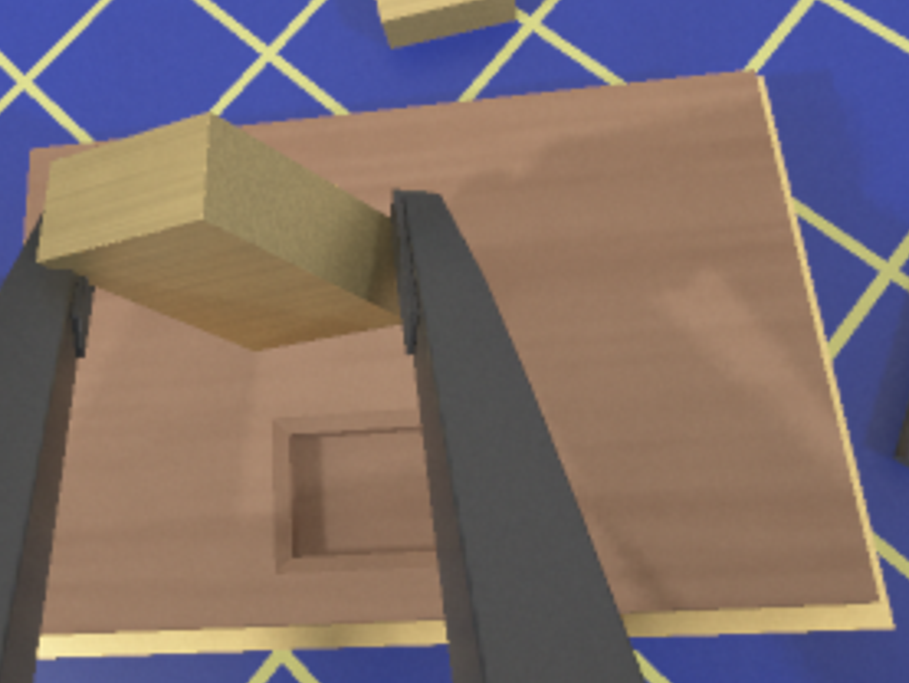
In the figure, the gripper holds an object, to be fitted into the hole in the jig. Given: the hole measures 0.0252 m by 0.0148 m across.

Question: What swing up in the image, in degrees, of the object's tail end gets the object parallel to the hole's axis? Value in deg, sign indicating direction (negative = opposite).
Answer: -5
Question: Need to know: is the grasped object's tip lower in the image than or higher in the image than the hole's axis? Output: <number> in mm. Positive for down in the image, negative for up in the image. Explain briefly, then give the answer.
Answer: Tip at (330, 291), hole at (384, 487)
Gap along the axis ≈ 31.1 mm
Pushed straight in, it lands at (372, 347)
Its miss has a component of 140.8 px up in the image
Scale that way ≈ 8.11 px/mm
Offset = 140.8 / 8.11 = 17.4 mm
Answer: -17.4
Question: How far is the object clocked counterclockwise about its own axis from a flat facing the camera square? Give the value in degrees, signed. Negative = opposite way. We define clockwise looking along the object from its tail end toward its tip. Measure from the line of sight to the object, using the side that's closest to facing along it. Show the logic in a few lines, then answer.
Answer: Across its tip, its midline runs from (329, 337) to (330, 246)
Square to the camera, that would run from (310, 335) to (349, 247)
So it's rolled about 30° counterclockwise
Answer: 30
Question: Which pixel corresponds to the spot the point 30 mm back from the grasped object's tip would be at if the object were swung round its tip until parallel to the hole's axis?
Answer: (270, 212)
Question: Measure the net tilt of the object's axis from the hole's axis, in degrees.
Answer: 25 degrees
